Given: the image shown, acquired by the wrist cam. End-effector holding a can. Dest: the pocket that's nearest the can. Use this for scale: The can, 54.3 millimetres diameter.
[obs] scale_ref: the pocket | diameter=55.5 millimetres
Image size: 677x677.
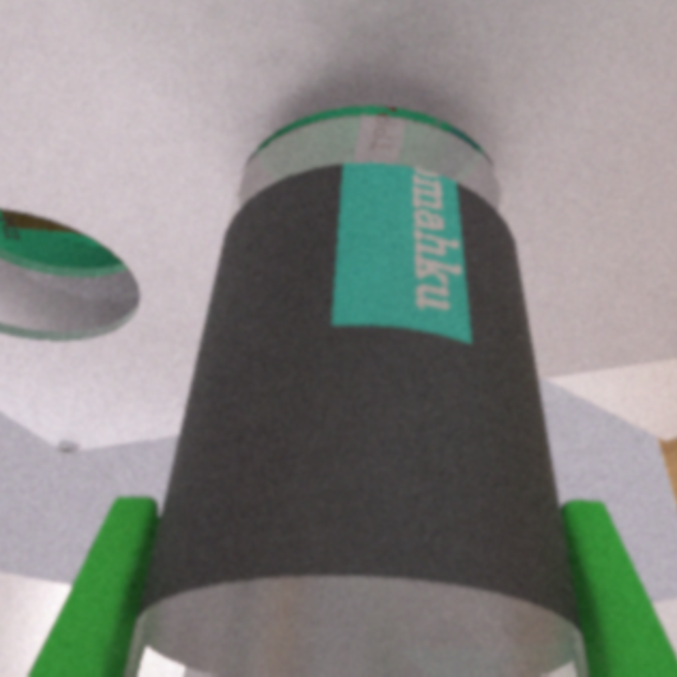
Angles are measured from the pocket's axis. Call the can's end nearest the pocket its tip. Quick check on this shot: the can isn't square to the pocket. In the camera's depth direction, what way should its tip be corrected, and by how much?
Toward the camera, 2.2°

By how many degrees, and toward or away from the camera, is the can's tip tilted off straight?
2.2 degrees, away from the camera.

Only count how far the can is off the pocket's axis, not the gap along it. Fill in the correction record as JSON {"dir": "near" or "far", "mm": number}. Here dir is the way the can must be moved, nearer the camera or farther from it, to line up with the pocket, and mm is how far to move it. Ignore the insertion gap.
{"dir": "far", "mm": 5.9}
